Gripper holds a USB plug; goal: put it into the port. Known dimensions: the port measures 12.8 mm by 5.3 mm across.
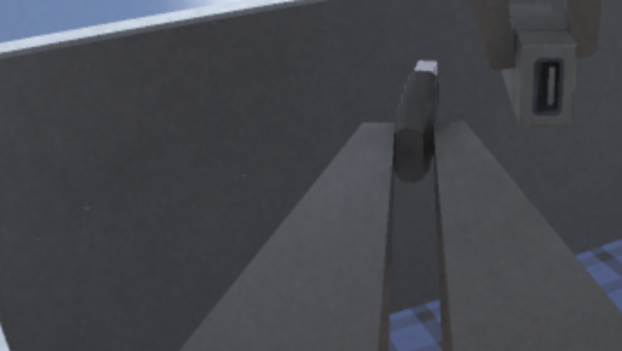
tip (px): x=427, y=84
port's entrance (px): x=548, y=87
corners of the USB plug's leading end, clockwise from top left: x=417, y=60, x=436, y=60, x=436, y=108, x=417, y=108
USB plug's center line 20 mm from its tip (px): x=419, y=115
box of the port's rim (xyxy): [536, 61, 560, 111]
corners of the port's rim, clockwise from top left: x=538, y=61, x=560, y=61, x=557, y=111, x=536, y=111
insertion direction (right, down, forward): [-0.02, -0.27, 0.96]
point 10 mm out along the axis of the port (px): x=554, y=101
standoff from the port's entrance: 0 mm
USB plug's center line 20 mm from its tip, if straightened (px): x=428, y=115
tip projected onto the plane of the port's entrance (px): x=427, y=84

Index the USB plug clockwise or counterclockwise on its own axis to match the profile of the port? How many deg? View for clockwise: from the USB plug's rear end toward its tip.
0°

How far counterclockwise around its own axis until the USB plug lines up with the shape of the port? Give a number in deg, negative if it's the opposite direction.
0

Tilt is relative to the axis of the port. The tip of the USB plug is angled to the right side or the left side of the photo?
It is angled to the right side.

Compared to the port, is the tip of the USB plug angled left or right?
Right.

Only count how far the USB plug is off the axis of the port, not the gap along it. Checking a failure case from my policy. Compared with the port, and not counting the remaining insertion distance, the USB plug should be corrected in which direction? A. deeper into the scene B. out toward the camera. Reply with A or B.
A

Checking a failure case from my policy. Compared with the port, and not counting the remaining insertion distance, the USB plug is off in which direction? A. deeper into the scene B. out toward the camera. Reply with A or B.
B
